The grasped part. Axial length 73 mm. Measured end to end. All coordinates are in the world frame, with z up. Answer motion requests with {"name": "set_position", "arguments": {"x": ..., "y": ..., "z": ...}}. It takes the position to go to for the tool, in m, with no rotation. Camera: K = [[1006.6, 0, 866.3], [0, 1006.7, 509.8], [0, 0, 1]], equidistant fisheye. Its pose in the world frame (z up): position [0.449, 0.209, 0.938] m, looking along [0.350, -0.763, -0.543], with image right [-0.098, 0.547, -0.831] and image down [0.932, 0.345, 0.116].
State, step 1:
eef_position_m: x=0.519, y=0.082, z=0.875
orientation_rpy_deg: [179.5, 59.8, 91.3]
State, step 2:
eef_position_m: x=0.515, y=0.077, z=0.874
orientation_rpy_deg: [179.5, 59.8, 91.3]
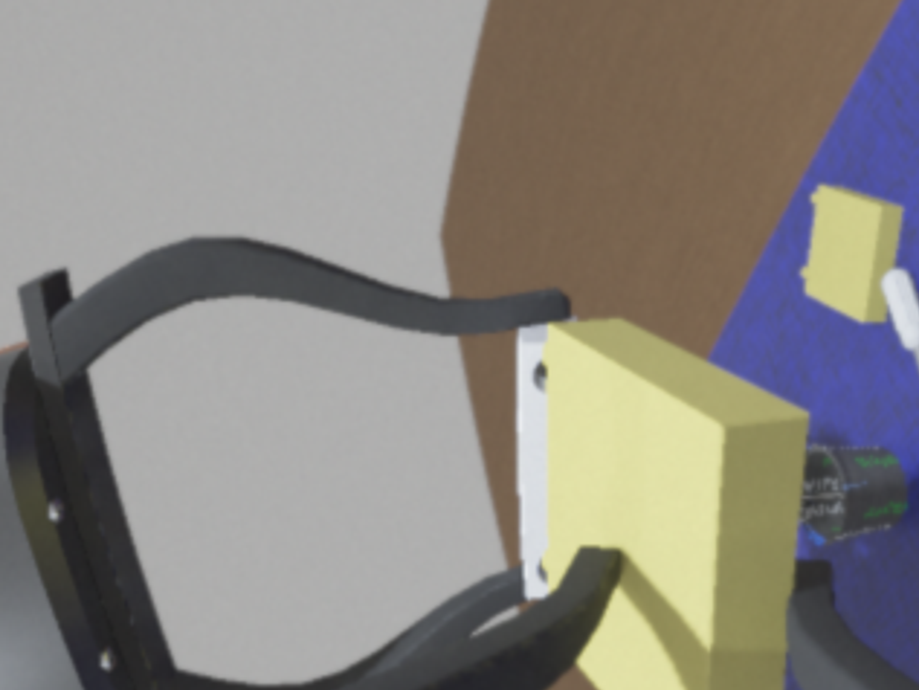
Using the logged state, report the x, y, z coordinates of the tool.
x=0.515, y=0.077, z=0.874
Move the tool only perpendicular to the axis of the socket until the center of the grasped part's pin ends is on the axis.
{"name": "set_position", "arguments": {"x": 0.522, "y": 0.077, "z": 0.874}}
